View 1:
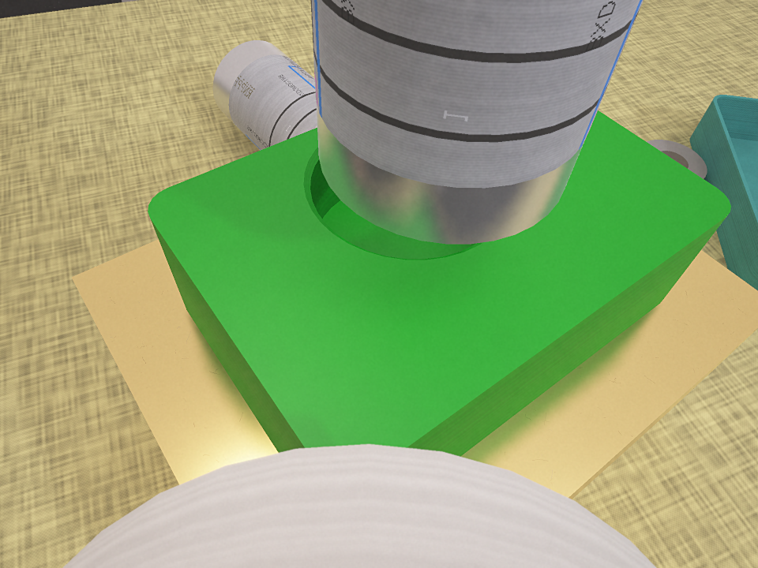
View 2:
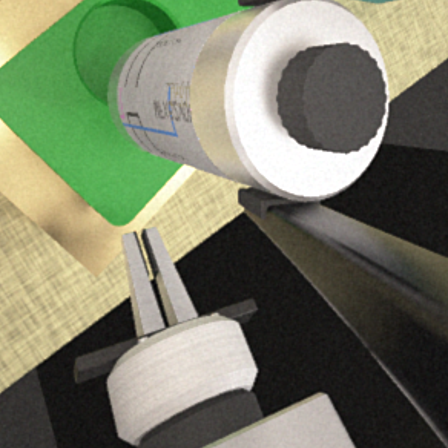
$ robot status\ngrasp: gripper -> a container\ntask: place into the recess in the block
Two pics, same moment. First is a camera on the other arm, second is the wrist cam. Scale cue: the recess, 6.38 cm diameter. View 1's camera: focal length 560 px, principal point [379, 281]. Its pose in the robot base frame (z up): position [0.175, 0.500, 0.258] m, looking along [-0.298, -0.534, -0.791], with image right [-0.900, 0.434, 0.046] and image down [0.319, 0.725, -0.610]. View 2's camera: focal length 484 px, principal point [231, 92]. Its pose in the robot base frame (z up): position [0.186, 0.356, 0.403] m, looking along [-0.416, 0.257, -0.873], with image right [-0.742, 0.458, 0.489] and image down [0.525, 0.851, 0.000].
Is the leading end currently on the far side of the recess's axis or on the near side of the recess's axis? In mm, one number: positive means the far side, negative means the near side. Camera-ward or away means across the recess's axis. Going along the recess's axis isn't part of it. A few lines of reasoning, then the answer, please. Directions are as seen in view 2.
View 2: leading end at [165, 95], recess at [133, 52]
View 1: leading end at [441, 157], recess at [408, 180]
Let g be the gap along the axis, d the offset away from view 2's camera, and s the offset downward in view 2
s ≈ 24.8 mm
In view 2 it looks 10.7 mm out along the axis: 0.32 g + 0.94 d - 0.13 s = 10.7
In view 1 it looks 6.4 mm out along the axis: 0.75 g + 0.08 d - 0.66 s = 6.4
Solving: g = 29.9 mm, d = 4.6 mm
So: 4.6
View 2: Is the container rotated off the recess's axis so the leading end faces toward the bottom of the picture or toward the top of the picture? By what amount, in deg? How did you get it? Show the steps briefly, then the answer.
Leading end at [165, 95]
50 mm back along its center line: [208, 96]
If it were straight, that would be at [208, 96]
The difference has a component of 0.0 px toward the top of the picture
At about 2.31 px/mm, that's 0.0 / 2.31 = 0.0 mm
Its rear end leans asin(0.0 / 50) = 0° that way
So: 0°
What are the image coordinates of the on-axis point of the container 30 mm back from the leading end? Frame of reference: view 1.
[460, 47]
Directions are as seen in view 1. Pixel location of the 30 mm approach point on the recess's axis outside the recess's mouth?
[418, 99]
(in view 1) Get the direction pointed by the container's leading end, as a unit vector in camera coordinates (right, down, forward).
[-0.05, 0.61, 0.79]
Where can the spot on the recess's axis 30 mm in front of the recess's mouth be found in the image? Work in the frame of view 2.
[152, 48]
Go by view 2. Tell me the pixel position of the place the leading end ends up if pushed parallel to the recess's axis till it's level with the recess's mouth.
[146, 95]
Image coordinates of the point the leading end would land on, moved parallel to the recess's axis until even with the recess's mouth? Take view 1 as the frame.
[428, 237]
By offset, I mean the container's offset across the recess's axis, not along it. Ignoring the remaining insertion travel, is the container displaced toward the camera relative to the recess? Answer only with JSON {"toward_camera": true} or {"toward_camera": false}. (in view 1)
{"toward_camera": true}
